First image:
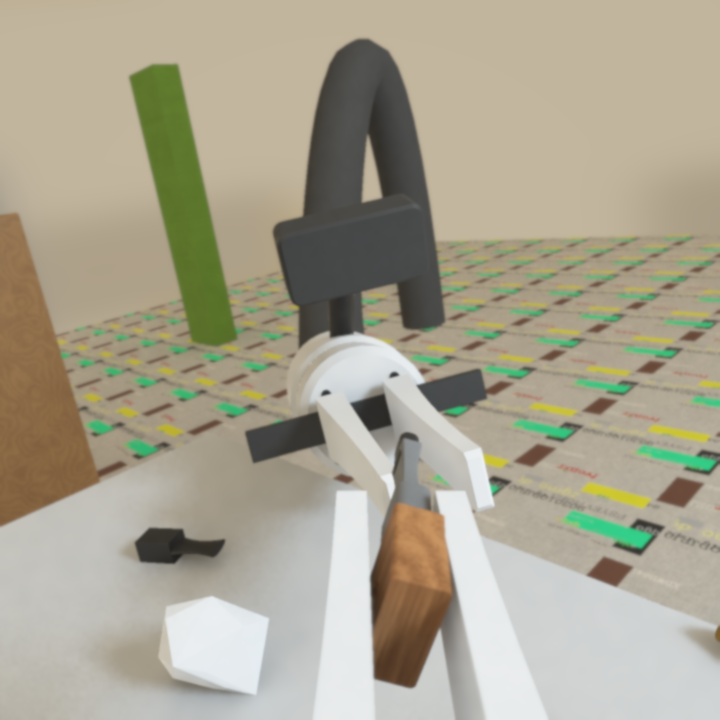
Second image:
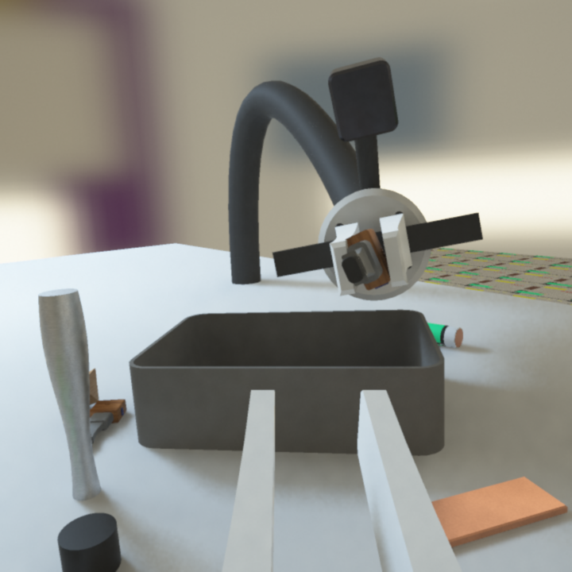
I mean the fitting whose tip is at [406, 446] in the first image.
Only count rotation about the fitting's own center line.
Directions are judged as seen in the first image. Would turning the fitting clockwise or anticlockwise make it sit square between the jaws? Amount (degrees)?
Anticlockwise, 14.2 degrees
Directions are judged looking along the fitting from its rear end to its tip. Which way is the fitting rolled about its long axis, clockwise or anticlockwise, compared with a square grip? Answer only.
Clockwise
